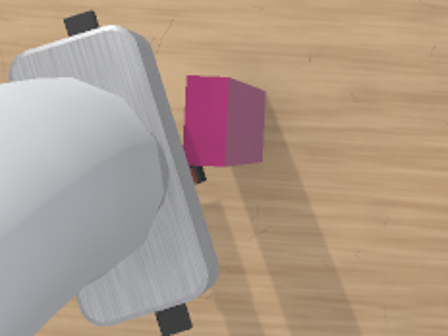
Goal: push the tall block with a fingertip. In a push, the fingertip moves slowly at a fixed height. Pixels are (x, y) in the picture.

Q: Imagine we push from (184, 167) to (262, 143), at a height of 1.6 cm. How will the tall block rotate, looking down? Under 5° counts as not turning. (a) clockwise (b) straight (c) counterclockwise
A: c
